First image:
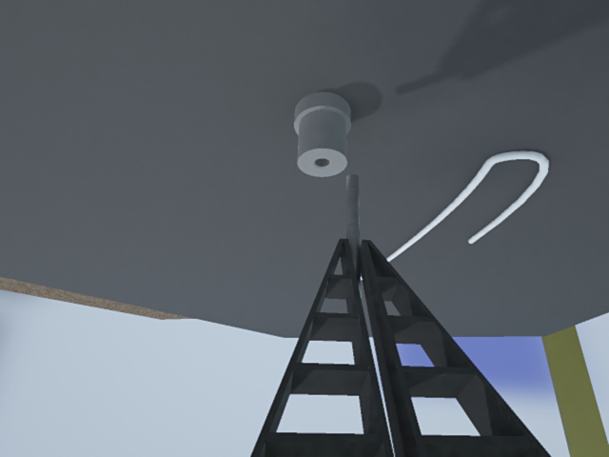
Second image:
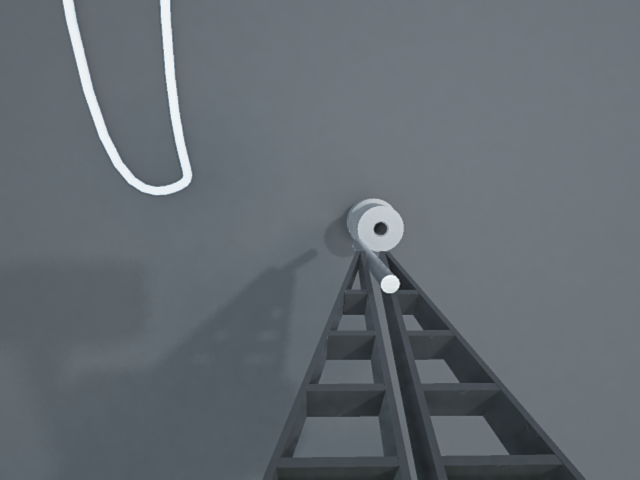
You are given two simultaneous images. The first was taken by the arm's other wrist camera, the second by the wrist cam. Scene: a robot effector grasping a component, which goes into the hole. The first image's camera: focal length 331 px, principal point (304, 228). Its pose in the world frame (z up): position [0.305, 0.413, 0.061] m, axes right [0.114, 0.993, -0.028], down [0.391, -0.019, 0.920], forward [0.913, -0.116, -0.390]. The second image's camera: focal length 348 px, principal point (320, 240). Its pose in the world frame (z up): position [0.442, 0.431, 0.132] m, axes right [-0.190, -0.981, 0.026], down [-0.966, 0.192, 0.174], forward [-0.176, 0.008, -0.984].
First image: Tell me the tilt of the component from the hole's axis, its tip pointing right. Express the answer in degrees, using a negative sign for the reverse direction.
+1
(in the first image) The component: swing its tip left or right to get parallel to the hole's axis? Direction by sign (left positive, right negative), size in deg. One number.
+1
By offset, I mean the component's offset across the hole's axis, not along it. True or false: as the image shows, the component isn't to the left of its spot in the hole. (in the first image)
True
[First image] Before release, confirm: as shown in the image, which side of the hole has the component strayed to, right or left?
Right
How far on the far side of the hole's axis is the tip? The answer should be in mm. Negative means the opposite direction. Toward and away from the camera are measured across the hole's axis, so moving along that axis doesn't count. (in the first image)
-3
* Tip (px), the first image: (352, 177)
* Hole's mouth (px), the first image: (322, 163)
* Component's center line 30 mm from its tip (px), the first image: (353, 253)
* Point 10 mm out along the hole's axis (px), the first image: (321, 185)
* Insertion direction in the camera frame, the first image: [0.03, -0.92, 0.39]
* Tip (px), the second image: (357, 244)
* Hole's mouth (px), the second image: (380, 229)
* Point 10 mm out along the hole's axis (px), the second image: (385, 232)
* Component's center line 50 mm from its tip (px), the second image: (386, 279)
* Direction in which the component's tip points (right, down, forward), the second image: [-0.04, -0.18, 0.98]
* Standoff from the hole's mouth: 9 mm
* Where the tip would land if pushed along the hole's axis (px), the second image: (355, 240)
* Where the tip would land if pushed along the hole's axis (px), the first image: (351, 158)
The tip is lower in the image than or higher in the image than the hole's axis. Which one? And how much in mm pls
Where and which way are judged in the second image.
Lower, 5 mm
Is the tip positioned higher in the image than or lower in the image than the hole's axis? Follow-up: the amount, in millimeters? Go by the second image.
Lower, 5 mm
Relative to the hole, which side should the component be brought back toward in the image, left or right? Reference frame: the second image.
Right
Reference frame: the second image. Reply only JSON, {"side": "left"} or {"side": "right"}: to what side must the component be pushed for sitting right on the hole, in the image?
{"side": "right"}
